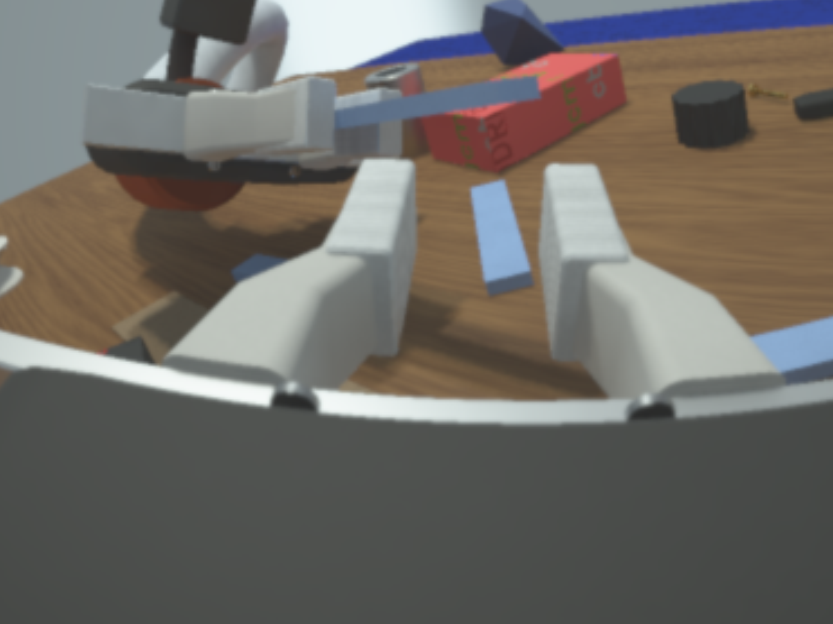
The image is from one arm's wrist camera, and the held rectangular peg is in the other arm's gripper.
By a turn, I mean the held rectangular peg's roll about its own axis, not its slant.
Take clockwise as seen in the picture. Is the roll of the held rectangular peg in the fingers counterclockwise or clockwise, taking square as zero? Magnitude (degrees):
Counterclockwise, 12°

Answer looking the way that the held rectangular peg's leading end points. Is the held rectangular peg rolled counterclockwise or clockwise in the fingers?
Clockwise
